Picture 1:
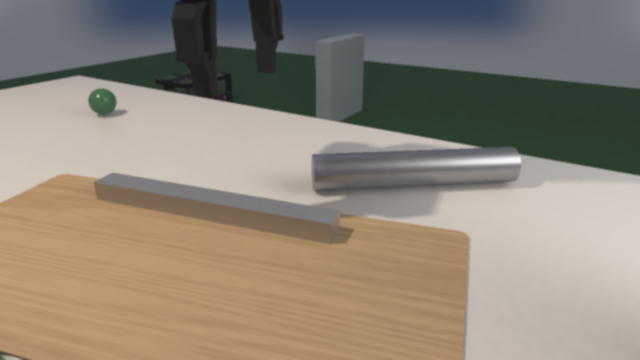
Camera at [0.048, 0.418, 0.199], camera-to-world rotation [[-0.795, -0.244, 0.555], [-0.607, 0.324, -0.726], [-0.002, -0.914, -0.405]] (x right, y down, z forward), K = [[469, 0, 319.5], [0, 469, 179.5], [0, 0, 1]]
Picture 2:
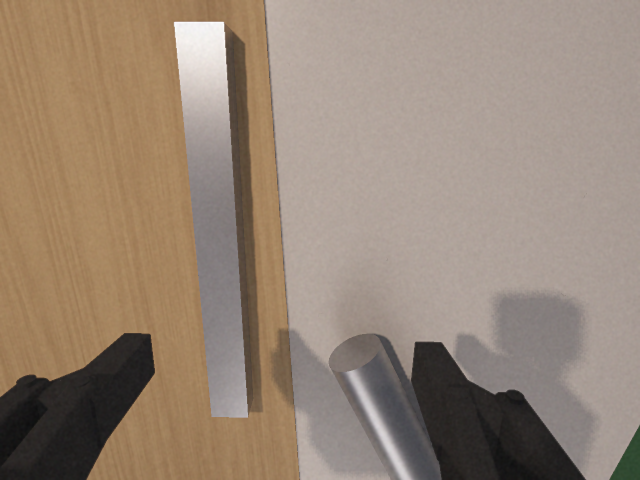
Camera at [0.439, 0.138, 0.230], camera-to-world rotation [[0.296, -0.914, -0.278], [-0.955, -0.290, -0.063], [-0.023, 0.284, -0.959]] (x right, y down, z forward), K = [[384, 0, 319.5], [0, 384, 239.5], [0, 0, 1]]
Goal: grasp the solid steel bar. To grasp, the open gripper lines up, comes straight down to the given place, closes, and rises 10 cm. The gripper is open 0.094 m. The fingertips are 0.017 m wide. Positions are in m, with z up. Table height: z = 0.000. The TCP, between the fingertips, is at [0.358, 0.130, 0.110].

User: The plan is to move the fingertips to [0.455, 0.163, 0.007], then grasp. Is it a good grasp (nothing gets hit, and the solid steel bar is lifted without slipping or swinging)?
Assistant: No

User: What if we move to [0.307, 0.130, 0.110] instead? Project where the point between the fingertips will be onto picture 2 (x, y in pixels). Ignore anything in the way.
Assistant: [248, 462]

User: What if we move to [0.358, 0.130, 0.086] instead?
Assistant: [288, 324]

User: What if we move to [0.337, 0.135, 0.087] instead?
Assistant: [265, 364]

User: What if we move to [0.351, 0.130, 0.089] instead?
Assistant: [283, 341]

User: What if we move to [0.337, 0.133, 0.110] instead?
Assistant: [260, 401]

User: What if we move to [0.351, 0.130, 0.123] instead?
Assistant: [272, 397]

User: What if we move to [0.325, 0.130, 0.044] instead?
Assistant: [279, 339]

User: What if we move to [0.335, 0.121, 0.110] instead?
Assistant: [288, 414]
